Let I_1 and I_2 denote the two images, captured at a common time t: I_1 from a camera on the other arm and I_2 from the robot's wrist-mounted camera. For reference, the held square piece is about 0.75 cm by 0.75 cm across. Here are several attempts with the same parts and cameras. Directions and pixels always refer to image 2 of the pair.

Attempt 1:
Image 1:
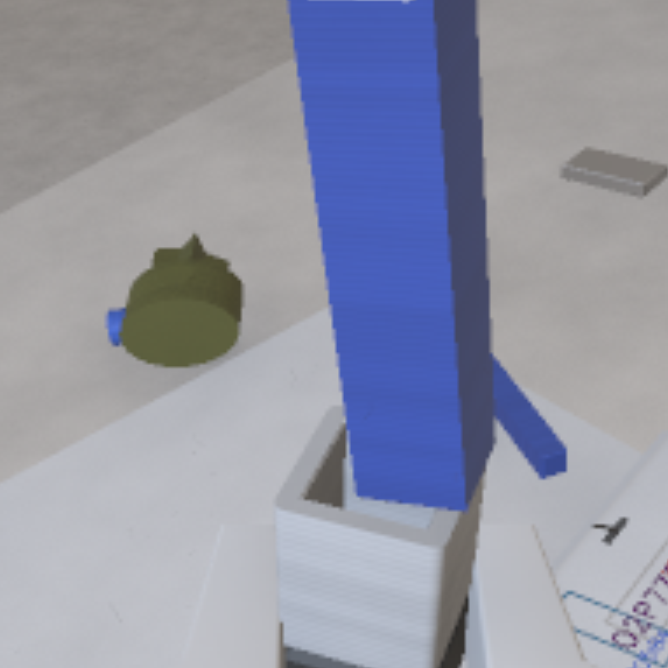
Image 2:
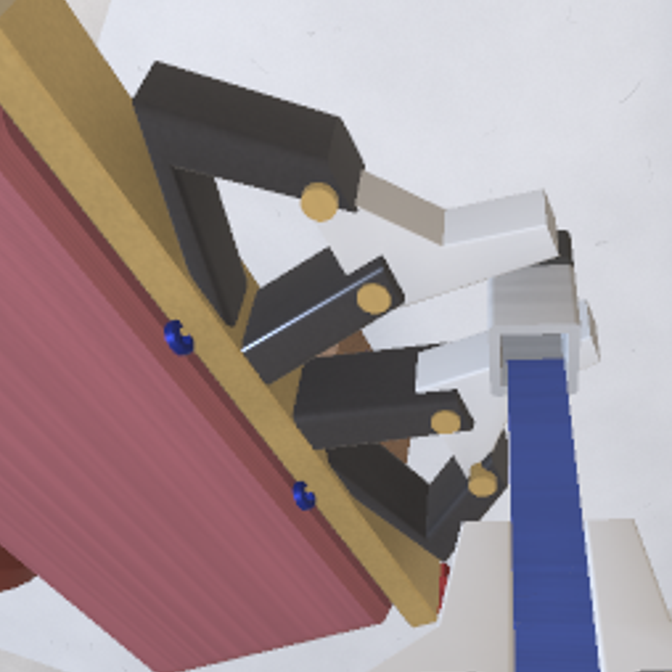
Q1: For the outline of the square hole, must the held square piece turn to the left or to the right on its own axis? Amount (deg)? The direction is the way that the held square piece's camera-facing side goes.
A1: 0°

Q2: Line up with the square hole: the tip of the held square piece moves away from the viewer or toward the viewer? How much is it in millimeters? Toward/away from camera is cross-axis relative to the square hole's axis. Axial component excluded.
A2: Toward, 3 mm

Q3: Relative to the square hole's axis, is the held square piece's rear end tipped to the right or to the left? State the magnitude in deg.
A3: 0°

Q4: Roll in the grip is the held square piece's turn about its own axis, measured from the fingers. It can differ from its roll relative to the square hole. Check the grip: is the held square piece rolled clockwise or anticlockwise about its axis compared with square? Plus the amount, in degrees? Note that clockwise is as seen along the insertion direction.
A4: 0°
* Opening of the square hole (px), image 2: x=534, y=361
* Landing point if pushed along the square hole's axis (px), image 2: x=535, y=378
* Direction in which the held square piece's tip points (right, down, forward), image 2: [-0.02, -0.63, 0.78]

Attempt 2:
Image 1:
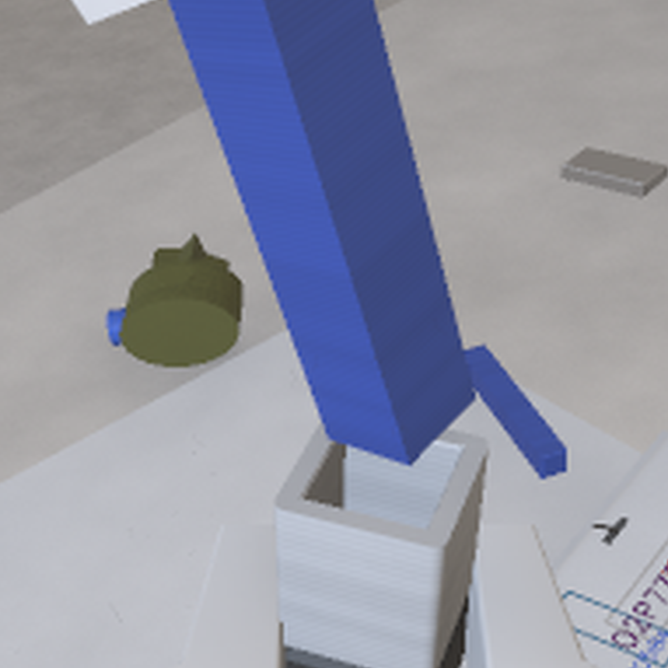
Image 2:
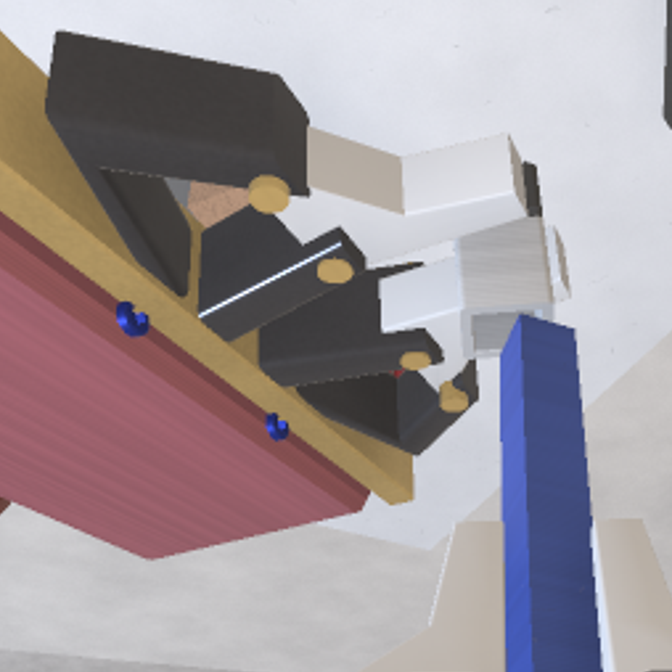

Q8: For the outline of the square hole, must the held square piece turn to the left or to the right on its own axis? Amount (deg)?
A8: Left, 21°

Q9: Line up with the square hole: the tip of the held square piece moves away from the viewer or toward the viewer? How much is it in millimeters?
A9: 0 mm

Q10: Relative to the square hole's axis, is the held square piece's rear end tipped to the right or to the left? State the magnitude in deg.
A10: Left, 3°

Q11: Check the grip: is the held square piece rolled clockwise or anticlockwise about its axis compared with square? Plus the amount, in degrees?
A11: Clockwise, 21°
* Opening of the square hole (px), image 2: x=507, y=332
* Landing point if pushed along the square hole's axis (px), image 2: x=535, y=330
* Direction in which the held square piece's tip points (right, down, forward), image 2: [-0.02, -0.77, 0.64]
